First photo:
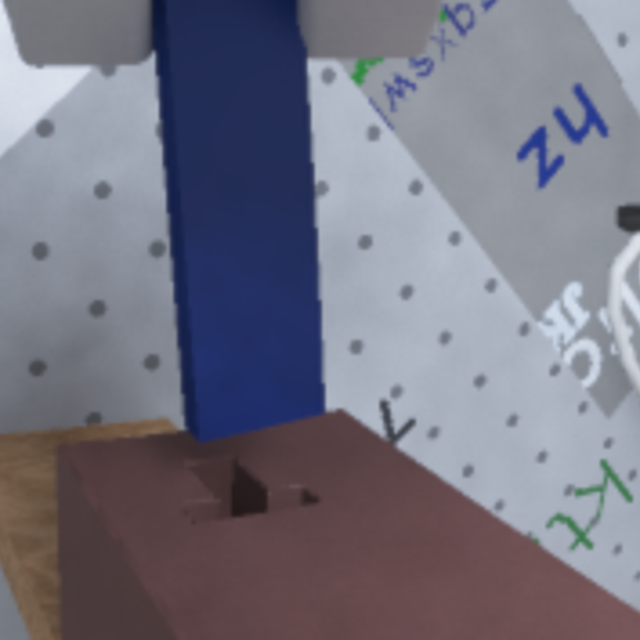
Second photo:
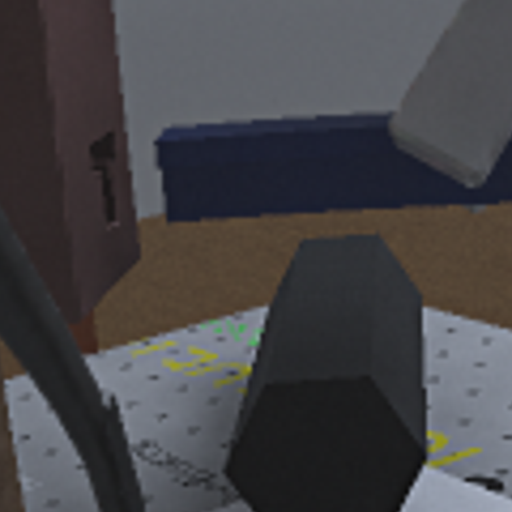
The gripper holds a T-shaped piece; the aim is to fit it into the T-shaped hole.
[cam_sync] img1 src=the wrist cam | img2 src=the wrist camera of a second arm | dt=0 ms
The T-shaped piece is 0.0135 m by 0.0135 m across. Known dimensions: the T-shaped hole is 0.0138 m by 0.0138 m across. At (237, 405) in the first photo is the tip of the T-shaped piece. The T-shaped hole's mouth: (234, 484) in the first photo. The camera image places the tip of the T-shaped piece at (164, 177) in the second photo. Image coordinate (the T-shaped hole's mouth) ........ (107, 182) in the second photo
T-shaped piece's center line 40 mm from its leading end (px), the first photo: (209, 14)
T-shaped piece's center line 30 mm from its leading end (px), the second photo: (361, 163)
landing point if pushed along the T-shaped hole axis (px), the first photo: (234, 484)
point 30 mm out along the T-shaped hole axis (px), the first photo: (243, 207)
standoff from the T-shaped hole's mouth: 9.1 mm
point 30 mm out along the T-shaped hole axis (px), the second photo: (299, 167)
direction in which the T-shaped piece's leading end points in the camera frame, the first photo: [0.08, 0.99, 0.10]
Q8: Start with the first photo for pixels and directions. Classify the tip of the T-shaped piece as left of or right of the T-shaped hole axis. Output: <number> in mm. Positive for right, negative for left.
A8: 0.0
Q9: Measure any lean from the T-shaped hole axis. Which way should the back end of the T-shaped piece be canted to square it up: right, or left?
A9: It should be canted right.
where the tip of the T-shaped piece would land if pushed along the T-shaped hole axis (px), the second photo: (107, 182)
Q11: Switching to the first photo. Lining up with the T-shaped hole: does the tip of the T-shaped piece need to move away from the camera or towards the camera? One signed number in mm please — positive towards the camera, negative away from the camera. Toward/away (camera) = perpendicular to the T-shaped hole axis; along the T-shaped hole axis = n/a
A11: 0.0
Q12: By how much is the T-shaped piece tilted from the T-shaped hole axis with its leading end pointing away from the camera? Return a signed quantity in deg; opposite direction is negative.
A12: 1
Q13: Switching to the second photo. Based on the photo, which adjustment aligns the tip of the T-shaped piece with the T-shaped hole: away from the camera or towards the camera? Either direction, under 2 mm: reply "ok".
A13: ok
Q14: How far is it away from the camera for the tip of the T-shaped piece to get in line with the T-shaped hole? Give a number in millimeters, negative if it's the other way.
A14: 0.0
